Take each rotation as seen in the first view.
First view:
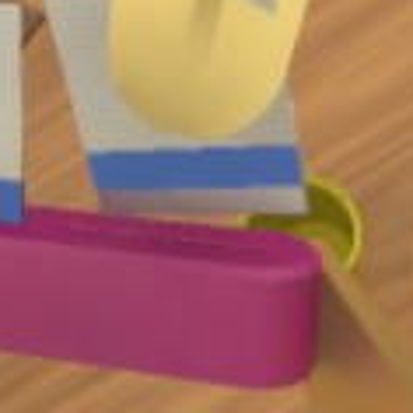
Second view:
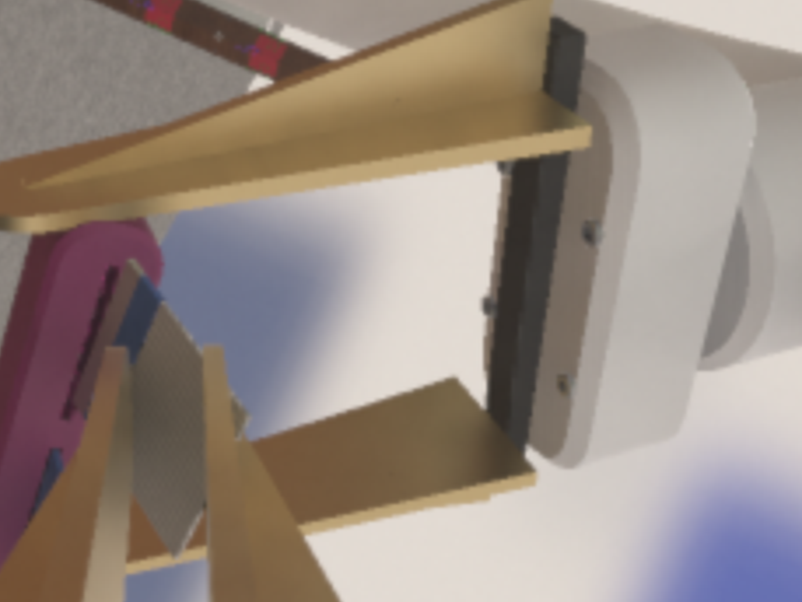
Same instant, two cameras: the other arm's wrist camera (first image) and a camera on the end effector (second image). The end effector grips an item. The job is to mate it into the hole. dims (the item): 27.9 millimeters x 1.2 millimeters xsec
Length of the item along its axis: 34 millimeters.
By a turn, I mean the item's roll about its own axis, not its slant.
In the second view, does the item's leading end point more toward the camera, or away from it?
Away
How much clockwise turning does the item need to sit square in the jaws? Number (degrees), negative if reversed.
-24
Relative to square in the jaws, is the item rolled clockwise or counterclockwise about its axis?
Clockwise
